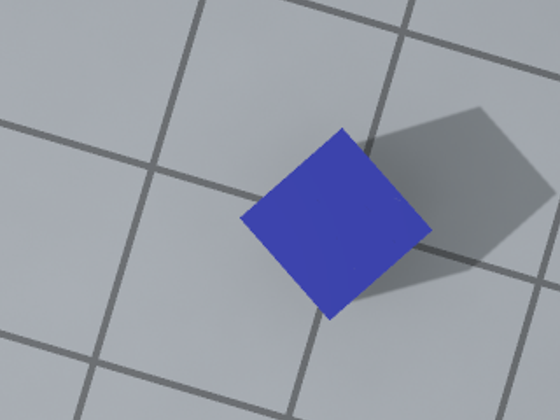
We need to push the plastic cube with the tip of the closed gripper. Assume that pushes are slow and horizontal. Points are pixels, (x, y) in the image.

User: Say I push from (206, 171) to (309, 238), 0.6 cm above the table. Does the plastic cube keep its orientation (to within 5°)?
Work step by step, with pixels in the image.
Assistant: In the image, it goes mostly right.
The center of mass is at (342, 224).
The push's line passes below the center of mass.
Pushing right, below the center of mass, turns it counterclockwise.
Answer: No
